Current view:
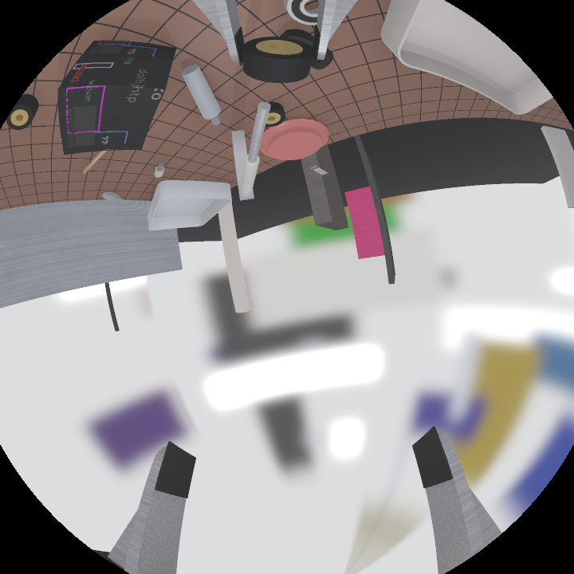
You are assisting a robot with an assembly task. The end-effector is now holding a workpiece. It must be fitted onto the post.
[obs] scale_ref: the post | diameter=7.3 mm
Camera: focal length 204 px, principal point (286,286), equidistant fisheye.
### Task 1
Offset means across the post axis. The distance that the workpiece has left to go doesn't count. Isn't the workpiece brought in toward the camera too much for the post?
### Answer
No
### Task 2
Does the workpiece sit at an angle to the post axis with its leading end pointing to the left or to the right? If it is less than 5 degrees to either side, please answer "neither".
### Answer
Right
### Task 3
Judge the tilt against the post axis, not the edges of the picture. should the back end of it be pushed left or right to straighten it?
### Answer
right
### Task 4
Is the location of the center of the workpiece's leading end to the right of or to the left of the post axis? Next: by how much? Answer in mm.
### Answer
1 mm right
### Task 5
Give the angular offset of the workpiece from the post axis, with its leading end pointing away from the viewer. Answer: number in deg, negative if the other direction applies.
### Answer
-2
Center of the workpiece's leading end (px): (276,69)
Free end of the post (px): (264,105)
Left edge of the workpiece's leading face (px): (243,67)
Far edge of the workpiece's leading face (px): (279,57)
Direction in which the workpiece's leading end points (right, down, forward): [-0.14, 0.00, 0.99]
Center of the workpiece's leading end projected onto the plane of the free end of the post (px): (267,99)
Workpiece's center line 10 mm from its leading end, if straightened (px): (280,54)
